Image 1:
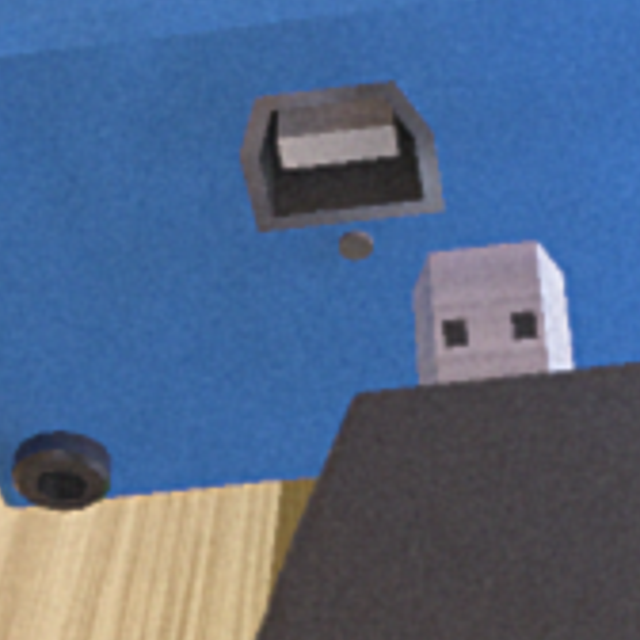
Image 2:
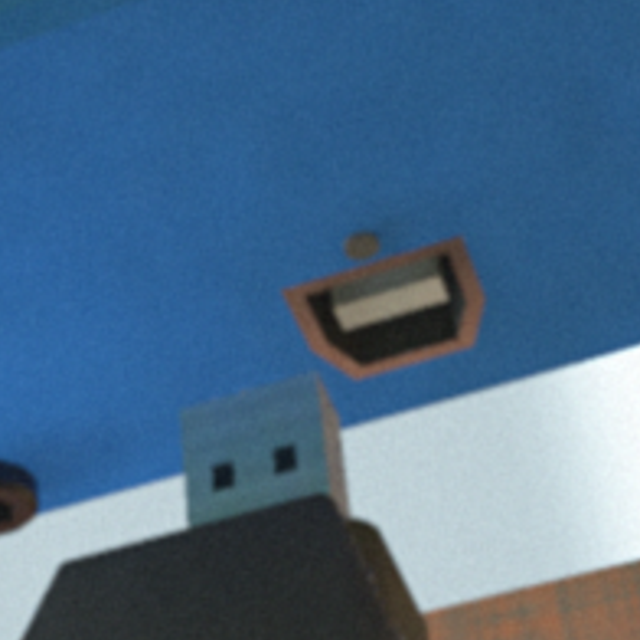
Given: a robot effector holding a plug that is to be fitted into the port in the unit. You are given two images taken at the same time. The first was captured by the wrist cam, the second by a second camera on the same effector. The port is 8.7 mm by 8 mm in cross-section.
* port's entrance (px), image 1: [338, 157]
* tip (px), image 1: [488, 287]
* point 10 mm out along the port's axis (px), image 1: [341, 290]
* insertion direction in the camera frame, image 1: [-0.03, -0.80, 0.59]
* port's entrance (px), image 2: [392, 314]
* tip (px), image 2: [267, 425]
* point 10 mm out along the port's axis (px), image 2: [415, 452]
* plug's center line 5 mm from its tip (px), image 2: [274, 495]
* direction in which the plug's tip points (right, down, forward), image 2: [-0.04, -0.84, 0.54]
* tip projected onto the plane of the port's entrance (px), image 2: [255, 317]
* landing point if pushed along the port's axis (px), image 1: [479, 184]
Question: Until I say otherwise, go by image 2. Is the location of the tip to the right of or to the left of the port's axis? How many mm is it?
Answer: left, 8.0 mm
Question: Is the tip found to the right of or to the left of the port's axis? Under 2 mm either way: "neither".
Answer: left
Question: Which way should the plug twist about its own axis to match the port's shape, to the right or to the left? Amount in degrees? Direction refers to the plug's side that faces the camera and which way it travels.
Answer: 0°
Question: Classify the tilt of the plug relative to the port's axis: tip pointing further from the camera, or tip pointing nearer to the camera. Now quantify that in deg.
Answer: further, 3°
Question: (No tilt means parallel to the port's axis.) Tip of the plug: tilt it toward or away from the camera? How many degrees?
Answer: Toward, 3°
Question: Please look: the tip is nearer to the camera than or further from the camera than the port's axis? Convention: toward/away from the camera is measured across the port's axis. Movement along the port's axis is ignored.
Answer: nearer
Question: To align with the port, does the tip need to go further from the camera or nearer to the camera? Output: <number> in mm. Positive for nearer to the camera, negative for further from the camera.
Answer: -1.7
